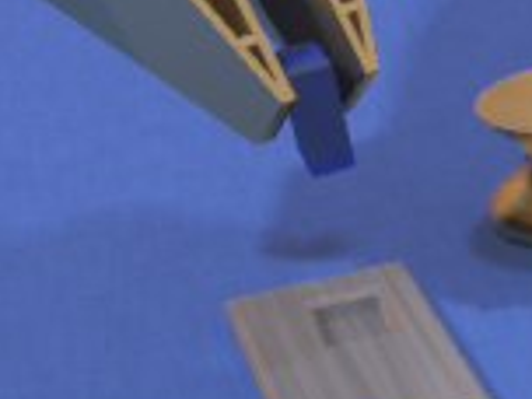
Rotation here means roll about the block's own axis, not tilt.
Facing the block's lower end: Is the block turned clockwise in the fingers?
no
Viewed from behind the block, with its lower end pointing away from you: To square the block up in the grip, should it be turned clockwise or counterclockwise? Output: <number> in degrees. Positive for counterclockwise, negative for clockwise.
28.0
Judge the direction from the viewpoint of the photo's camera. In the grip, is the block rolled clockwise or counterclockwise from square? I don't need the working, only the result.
clockwise
